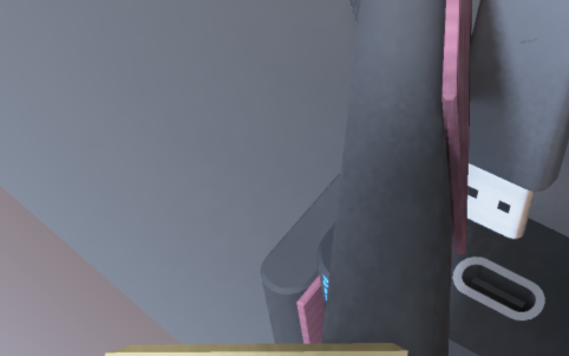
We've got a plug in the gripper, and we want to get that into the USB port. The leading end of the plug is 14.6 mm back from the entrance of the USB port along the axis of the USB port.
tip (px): (486,220)
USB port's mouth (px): (498,288)
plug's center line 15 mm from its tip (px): (519,94)
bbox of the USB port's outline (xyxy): [462, 264, 535, 312]
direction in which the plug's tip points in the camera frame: [-0.22, 0.88, 0.42]
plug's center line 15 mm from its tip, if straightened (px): (489,123)
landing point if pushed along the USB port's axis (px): (483,299)
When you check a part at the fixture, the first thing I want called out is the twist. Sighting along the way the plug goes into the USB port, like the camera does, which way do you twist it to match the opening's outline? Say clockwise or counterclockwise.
clockwise
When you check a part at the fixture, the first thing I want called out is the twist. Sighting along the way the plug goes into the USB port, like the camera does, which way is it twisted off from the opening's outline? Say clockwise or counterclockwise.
counterclockwise
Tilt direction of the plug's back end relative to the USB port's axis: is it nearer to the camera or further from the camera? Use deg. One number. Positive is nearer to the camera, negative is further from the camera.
-19
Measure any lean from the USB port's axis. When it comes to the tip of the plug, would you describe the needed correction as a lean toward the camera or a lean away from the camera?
Away
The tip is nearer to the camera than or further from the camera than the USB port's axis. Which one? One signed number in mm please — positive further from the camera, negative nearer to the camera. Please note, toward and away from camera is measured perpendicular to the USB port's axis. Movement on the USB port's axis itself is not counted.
-1.6
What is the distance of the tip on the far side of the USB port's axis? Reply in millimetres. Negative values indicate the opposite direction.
-1.6
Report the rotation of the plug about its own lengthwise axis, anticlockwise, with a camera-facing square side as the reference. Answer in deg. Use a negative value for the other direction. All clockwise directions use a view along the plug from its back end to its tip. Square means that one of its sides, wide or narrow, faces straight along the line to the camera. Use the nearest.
-18
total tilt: 21°
